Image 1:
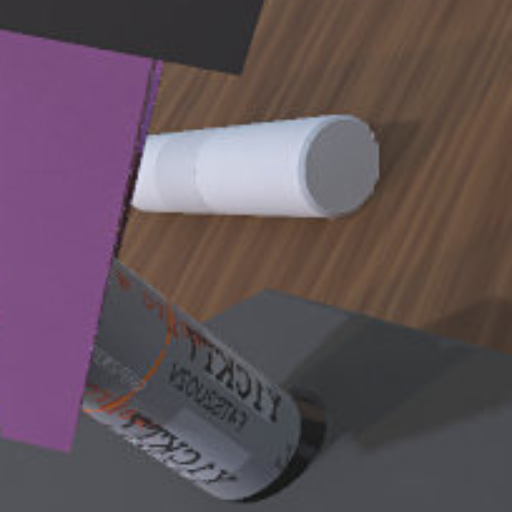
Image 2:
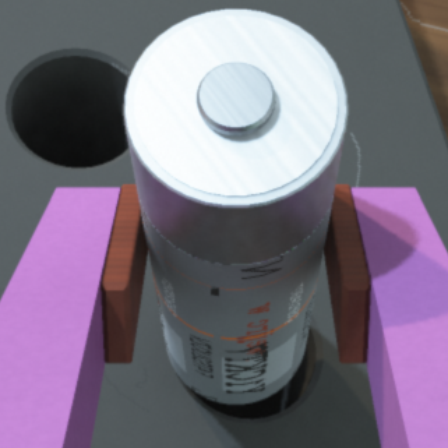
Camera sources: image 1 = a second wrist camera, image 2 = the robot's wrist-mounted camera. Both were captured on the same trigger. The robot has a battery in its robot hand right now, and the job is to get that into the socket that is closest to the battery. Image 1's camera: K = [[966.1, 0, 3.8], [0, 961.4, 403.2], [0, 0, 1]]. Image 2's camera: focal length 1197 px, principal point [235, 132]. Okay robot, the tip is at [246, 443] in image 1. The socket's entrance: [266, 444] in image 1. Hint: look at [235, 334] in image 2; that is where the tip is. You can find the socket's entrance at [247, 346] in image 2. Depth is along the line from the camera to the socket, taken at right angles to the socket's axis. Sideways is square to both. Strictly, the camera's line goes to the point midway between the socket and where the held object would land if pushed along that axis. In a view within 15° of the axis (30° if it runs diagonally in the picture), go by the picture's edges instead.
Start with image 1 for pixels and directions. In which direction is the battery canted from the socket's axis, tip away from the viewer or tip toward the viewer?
Away
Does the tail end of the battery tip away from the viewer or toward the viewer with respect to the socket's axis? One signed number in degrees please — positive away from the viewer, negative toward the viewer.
-9
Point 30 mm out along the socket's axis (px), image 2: [292, 254]
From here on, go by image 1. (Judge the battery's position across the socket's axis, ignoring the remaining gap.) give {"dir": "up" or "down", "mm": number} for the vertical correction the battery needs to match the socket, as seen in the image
{"dir": "up", "mm": 1.8}
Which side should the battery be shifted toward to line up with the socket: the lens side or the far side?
the far side
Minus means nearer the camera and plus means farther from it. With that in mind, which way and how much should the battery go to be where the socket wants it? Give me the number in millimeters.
+1.3 mm
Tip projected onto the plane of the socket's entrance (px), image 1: [262, 457]
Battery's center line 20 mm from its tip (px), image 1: [159, 380]
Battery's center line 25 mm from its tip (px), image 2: [235, 269]
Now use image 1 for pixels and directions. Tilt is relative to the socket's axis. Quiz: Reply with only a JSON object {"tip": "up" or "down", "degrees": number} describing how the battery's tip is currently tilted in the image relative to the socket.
{"tip": "up", "degrees": 4}
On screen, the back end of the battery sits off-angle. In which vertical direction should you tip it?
Up
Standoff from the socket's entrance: 0.0038 m
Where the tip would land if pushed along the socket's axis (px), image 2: [231, 344]
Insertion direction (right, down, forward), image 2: [-0.16, 0.50, 0.85]
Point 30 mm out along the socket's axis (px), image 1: [133, 323]
